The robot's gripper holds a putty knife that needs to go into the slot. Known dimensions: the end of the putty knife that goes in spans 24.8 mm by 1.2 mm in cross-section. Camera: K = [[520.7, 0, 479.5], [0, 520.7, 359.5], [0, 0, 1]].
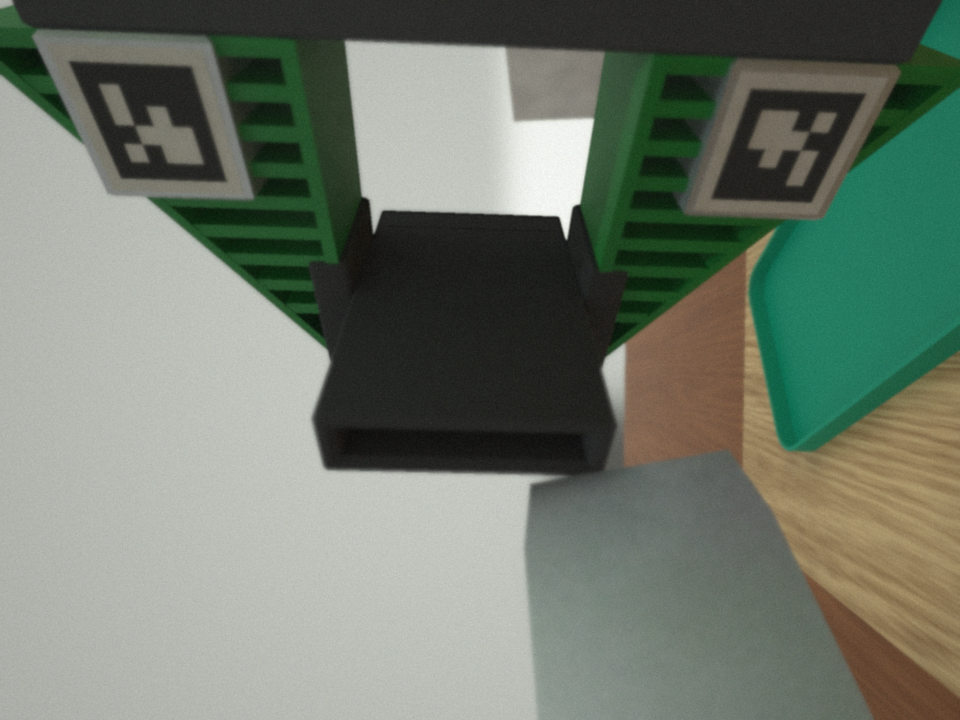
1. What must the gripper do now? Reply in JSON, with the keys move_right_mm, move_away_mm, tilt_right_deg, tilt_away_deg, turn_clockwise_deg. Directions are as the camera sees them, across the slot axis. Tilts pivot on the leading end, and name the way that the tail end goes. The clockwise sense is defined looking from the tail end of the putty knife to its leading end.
{"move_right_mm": -17.7, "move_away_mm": -5.4, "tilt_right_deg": 0, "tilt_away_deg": -2, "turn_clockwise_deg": 18}

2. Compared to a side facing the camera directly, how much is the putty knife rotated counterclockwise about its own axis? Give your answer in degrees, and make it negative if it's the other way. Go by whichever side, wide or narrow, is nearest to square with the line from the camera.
-3.4
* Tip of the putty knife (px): [626, 468]
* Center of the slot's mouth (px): [464, 449]
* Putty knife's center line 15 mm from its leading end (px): [662, 602]
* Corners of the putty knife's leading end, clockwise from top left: [533, 483], [725, 449], [724, 453], [534, 485]
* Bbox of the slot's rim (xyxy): [333, 432, 595, 466]
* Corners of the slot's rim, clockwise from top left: [333, 432], [595, 438], [587, 466], [339, 460]
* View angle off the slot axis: 49.8°
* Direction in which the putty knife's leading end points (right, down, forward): [-0.01, -0.67, 0.74]
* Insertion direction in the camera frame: [0.00, -0.64, 0.77]
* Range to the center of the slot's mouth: 5.9 cm
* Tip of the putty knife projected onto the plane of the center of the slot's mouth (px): [625, 464]
